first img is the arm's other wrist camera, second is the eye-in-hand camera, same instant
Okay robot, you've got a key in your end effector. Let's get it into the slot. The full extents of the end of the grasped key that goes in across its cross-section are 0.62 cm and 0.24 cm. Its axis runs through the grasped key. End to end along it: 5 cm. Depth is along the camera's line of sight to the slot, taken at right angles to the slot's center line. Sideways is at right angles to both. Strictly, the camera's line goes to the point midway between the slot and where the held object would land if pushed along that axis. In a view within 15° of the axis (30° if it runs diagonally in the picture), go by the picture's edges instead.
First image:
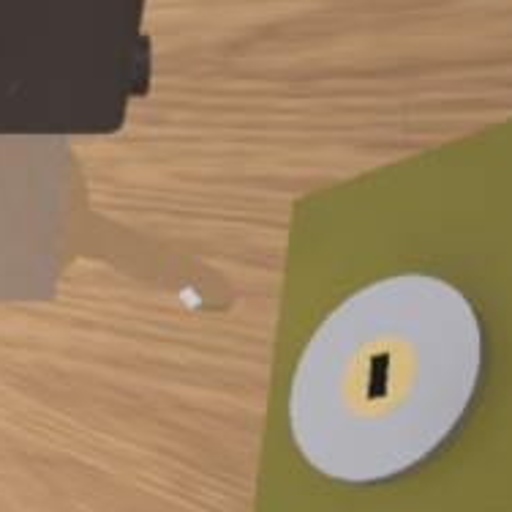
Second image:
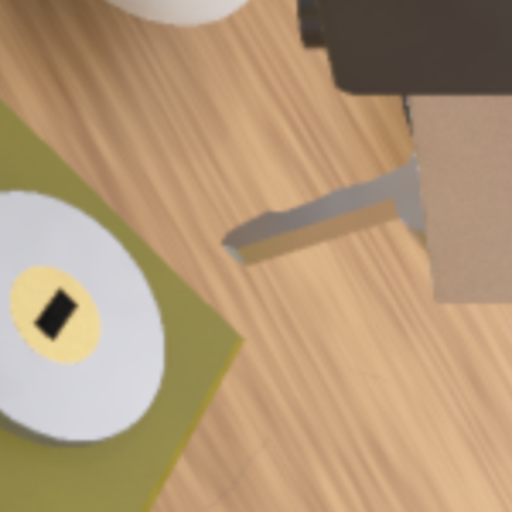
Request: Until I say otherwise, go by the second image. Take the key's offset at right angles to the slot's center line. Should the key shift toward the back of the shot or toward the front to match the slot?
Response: Toward the front

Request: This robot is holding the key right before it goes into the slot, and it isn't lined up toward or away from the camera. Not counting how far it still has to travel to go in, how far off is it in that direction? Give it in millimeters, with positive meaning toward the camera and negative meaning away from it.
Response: -1.3 mm

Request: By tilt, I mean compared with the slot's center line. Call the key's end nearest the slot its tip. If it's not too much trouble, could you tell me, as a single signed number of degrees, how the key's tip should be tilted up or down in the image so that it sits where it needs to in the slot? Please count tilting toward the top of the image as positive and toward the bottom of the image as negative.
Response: -9.5°

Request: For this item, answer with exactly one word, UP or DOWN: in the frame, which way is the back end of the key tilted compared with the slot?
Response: DOWN

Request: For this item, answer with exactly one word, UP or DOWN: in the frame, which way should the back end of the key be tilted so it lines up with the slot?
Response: UP

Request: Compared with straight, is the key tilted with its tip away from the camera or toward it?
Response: It's tilted with its tip toward the camera.

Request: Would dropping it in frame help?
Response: No

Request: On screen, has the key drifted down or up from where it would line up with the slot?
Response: Down

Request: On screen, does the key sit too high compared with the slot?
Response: No
